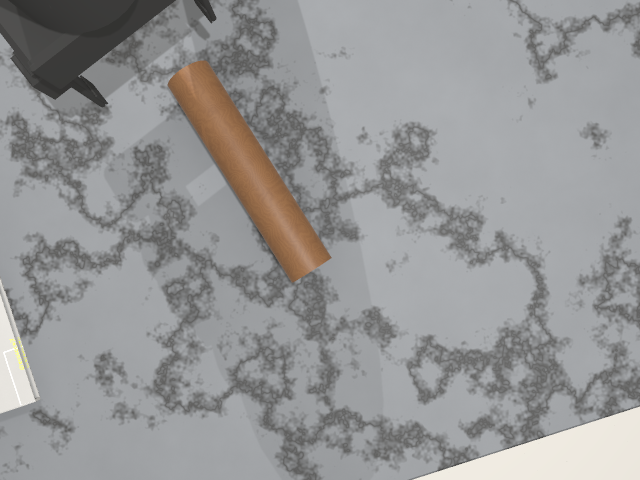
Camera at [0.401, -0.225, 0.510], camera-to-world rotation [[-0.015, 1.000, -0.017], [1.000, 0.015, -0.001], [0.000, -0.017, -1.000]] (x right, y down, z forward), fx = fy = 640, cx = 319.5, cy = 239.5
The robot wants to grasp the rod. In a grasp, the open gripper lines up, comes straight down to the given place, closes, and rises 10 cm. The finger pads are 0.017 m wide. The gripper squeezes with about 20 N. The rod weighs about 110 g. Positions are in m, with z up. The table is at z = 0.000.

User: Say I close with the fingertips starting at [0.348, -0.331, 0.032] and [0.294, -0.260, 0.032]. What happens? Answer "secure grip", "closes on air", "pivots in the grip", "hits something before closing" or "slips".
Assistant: slips
